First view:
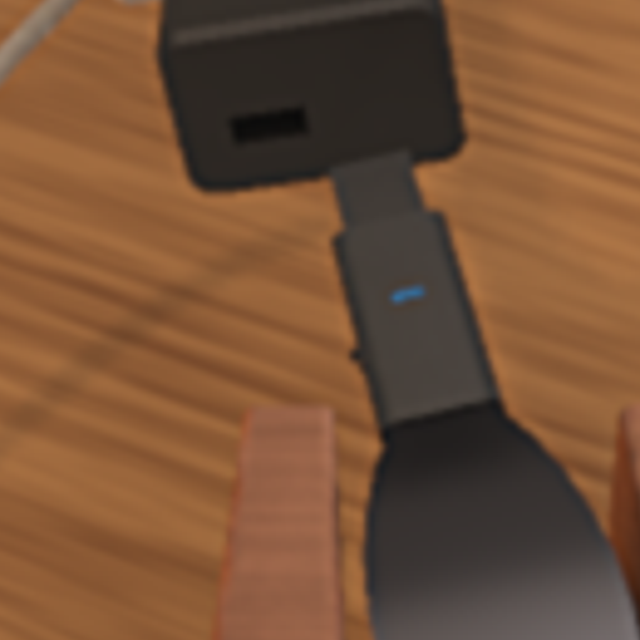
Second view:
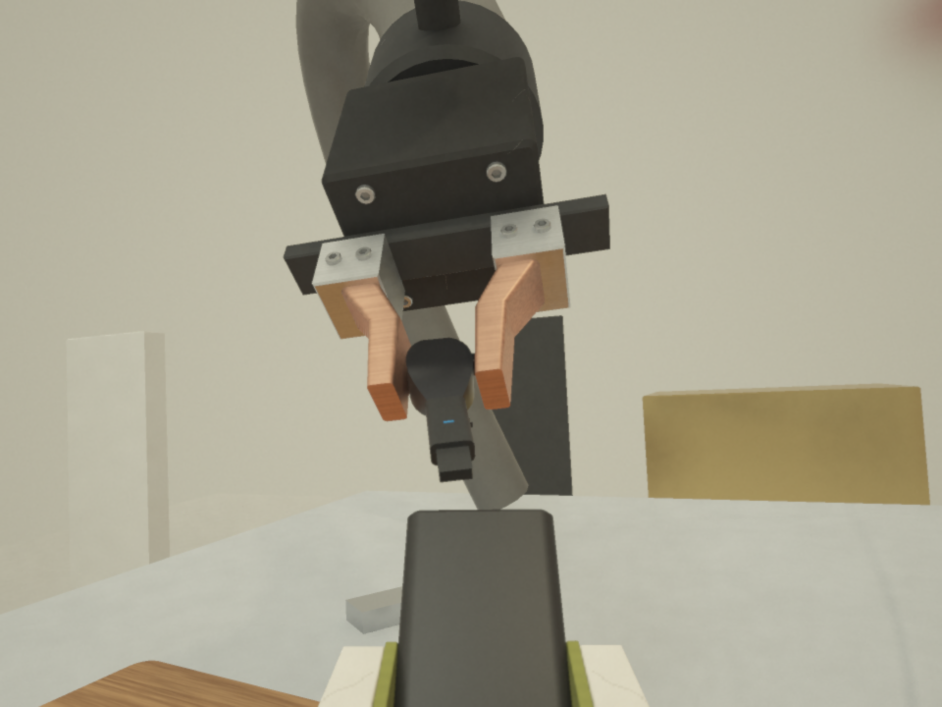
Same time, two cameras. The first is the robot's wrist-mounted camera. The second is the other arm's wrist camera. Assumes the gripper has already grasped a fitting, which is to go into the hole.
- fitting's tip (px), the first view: [370, 169]
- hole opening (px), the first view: [269, 126]
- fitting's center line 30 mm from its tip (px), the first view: [479, 555]
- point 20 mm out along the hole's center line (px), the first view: [269, 291]
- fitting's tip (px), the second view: [456, 475]
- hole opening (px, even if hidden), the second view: [503, 535]
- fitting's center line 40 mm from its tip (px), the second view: [438, 363]
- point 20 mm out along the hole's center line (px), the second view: [499, 438]
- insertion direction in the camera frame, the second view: [0.00, 0.74, -0.68]
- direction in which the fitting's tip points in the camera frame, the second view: [0.12, 0.49, -0.86]
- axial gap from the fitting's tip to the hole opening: 11 mm
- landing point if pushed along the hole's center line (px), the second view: [455, 529]
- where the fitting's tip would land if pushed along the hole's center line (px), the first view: [362, 89]
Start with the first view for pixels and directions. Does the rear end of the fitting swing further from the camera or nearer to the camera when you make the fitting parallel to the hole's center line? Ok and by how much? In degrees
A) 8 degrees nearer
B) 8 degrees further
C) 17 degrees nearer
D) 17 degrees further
C
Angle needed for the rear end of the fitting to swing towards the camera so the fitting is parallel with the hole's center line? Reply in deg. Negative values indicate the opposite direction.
17
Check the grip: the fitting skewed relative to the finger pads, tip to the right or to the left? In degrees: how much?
left, 10 degrees
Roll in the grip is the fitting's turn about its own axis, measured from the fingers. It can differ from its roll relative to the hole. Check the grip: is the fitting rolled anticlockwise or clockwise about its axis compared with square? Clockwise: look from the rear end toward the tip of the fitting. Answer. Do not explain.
anticlockwise
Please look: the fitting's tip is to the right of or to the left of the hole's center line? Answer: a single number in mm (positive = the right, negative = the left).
8
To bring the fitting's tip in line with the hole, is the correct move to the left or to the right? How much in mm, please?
left, 8 mm
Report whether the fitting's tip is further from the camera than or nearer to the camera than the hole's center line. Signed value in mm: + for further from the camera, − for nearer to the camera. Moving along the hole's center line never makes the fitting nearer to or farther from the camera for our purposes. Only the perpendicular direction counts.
-3
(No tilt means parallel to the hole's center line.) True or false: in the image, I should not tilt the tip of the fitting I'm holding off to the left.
True
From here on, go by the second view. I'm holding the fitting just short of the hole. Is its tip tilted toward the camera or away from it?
Toward the camera.
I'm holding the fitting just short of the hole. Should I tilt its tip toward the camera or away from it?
Away from the camera.
